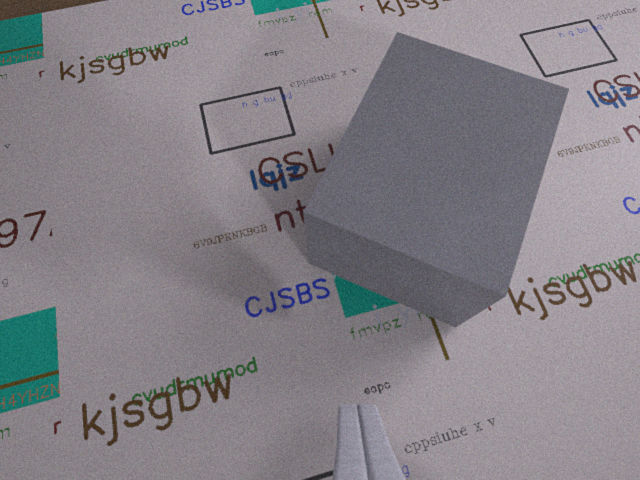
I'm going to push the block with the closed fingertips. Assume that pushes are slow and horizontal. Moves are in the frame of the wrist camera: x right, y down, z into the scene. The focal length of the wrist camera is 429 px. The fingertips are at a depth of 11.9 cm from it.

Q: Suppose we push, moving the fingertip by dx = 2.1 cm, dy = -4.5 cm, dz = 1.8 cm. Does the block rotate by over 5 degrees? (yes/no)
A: no
